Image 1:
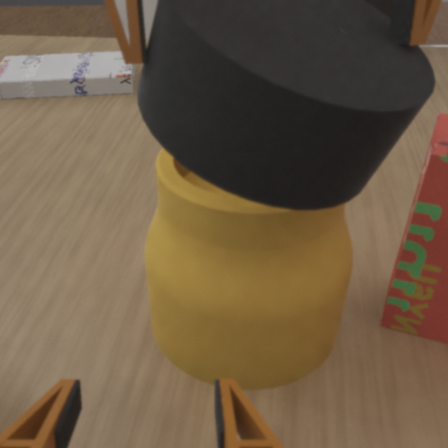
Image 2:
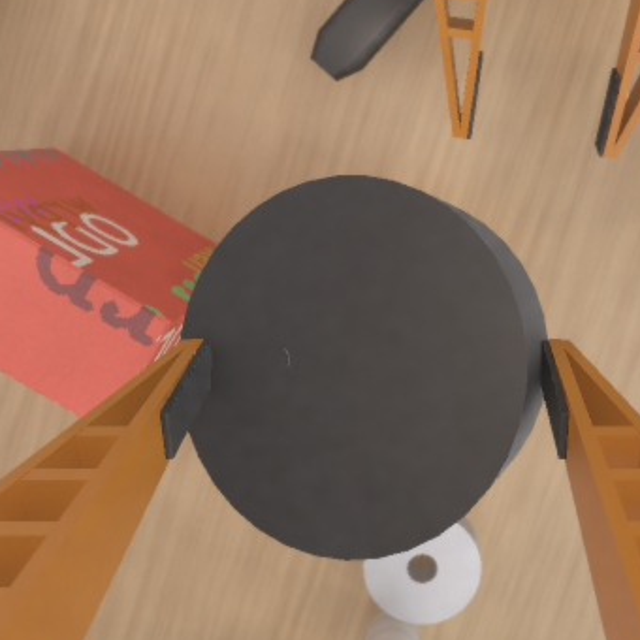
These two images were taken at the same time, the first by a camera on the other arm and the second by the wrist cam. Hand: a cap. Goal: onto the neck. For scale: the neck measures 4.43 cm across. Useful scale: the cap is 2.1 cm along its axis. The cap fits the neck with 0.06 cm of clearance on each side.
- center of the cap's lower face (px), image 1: [257, 122]
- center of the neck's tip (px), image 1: [252, 157]
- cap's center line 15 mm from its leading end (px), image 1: [289, 52]
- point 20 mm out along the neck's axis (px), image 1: [257, 67]
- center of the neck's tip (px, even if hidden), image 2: [388, 378]
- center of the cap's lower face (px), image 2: [393, 349]
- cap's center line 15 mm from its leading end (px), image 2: [357, 356]
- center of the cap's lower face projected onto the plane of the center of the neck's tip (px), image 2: [397, 327]
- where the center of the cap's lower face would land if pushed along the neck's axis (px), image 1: [254, 177]
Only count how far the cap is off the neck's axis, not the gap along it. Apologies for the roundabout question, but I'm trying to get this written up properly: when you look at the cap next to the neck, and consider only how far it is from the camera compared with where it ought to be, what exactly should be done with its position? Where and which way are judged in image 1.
Move it farther from the camera
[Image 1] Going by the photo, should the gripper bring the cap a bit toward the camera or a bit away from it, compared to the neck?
A bit away from the camera, 9.2 mm.
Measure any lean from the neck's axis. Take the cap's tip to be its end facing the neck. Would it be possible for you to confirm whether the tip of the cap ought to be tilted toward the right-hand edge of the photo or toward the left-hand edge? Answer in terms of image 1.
It ought to be tilted toward the right-hand edge.
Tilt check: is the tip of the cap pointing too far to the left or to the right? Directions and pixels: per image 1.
left
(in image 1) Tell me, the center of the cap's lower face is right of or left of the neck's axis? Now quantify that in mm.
0.7 mm right
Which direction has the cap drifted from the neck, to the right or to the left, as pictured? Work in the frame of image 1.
It has drifted to the right.
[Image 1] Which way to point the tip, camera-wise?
Toward the camera.
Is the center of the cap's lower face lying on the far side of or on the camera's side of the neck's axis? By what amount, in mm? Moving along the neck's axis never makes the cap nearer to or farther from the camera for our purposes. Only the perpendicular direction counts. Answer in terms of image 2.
9.2 mm to the camera's side
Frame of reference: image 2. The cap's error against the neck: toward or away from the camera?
Toward
